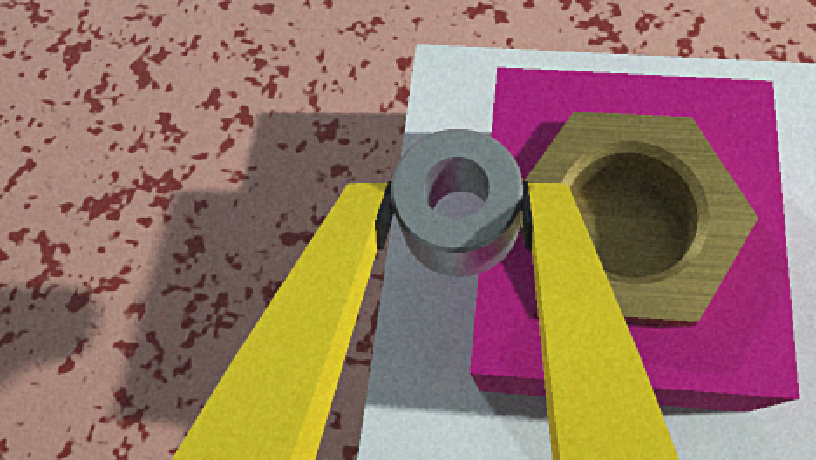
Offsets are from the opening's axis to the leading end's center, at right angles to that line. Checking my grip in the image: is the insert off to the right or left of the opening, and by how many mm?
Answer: Left, 34 mm

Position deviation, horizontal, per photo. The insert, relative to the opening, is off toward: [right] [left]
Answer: Left

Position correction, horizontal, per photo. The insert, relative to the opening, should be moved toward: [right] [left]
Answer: Right

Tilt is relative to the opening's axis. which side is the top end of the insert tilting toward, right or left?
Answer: right

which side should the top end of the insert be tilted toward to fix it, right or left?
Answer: left

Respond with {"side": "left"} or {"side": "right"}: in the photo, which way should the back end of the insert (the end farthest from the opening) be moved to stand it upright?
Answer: {"side": "left"}

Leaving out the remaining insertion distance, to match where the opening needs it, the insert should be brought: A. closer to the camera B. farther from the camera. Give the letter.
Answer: B

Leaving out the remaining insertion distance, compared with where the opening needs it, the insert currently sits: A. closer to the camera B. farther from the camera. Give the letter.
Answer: A
